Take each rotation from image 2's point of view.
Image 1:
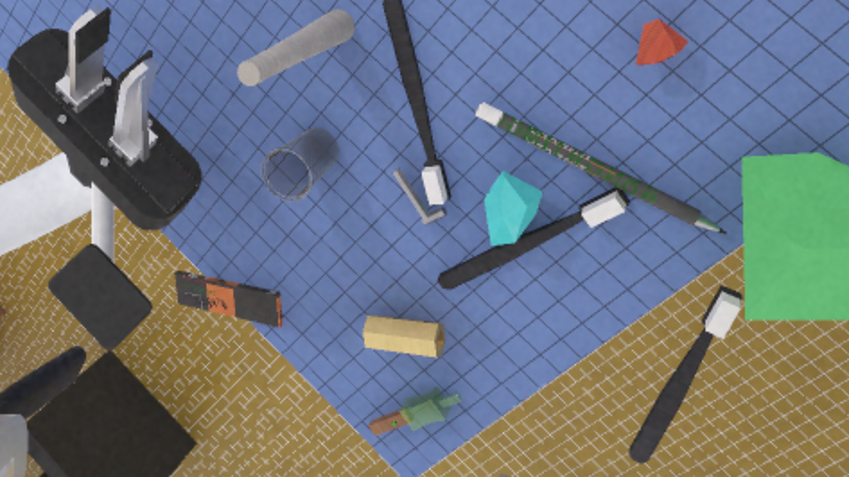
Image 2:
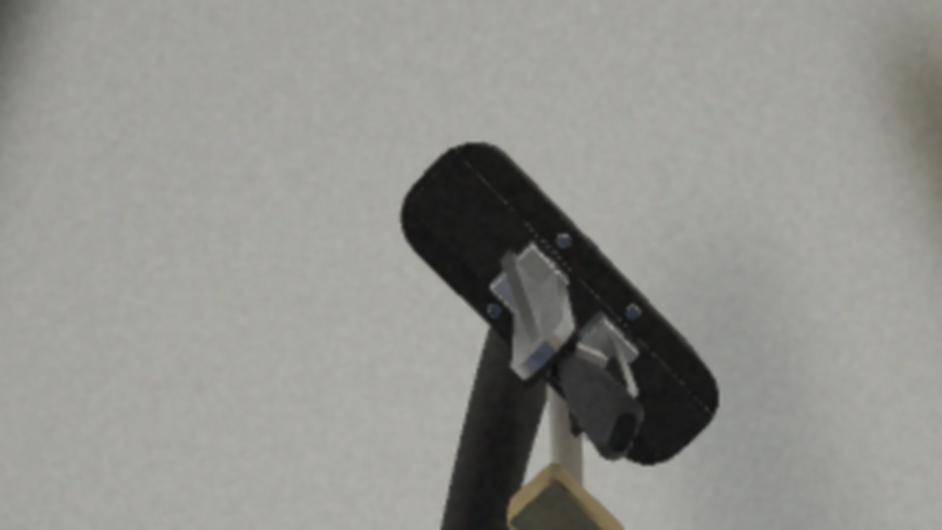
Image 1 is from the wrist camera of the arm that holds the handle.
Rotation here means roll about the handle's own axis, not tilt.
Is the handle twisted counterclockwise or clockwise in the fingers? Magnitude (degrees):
counterclockwise, 24 deg

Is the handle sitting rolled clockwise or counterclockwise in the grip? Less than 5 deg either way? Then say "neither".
counterclockwise
